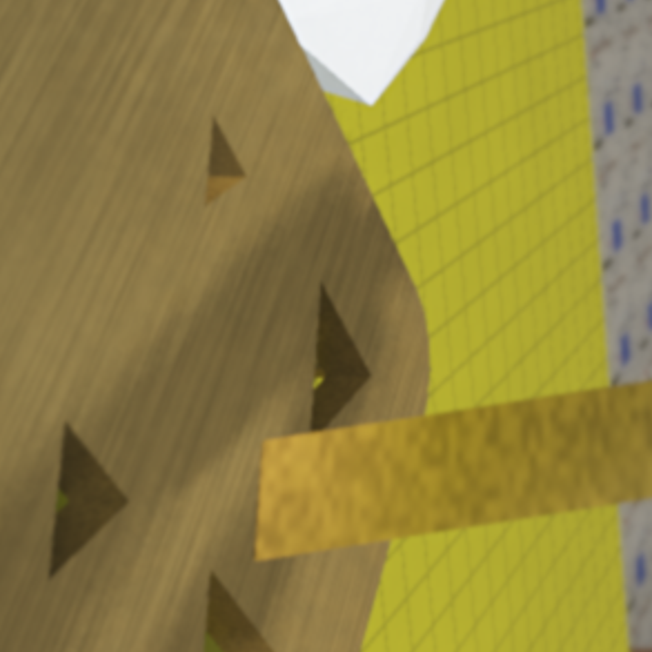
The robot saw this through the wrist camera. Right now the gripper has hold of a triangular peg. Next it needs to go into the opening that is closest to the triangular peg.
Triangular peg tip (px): (270, 513)
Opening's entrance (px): (82, 500)
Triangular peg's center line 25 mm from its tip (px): (585, 464)
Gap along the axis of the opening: 15.5 mm
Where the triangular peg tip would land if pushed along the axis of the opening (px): (84, 512)
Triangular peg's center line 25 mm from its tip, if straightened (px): (581, 516)

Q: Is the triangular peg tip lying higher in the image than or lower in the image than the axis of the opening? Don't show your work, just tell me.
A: Lower

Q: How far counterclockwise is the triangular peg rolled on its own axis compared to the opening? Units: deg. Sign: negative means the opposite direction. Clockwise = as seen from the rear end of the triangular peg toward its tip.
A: -21

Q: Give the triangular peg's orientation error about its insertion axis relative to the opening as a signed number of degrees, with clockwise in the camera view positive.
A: 21°

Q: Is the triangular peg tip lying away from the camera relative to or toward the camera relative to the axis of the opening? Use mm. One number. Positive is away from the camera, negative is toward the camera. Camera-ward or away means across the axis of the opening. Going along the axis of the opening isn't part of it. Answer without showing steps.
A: 0.5

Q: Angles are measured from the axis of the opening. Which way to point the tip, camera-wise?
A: Away from the camera.

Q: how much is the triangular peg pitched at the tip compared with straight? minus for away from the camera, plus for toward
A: +5°

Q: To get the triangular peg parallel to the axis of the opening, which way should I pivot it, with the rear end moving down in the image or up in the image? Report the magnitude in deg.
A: Down, 9°

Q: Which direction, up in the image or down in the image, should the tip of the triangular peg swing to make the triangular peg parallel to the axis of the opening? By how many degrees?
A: Up, 9°
